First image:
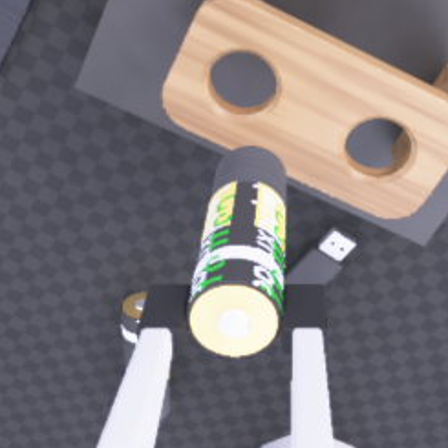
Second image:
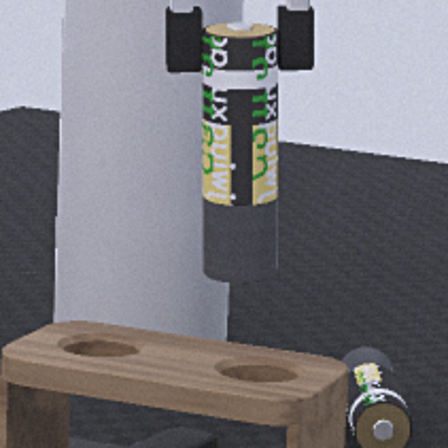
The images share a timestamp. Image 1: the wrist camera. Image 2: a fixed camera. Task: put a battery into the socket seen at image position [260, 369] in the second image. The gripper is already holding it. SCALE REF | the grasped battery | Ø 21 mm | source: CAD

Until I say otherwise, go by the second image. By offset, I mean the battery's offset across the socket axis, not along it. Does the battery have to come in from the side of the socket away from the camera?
Yes
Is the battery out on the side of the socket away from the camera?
Yes
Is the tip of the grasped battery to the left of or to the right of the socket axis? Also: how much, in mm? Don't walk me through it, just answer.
Left, 7 mm
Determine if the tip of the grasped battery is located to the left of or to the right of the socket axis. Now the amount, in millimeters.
Left, 7 mm
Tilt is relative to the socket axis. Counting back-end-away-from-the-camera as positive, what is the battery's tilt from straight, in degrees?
-5 degrees
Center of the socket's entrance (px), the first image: (241, 86)
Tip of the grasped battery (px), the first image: (251, 177)
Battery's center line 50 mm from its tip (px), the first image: (240, 270)
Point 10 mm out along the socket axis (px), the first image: (237, 100)
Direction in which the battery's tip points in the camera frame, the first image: [0.00, -0.45, 0.89]
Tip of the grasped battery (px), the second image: (240, 272)
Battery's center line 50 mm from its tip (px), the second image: (240, 100)
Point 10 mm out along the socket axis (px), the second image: (261, 334)
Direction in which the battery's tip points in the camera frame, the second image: [-0.01, 0.96, 0.27]
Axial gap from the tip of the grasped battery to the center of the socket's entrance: 23 mm
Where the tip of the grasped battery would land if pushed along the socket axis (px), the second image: (236, 350)
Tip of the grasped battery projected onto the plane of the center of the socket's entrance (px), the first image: (259, 140)
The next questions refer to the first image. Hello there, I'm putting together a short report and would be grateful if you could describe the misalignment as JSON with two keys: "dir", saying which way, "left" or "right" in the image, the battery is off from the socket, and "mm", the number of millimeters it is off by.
{"dir": "right", "mm": 9}
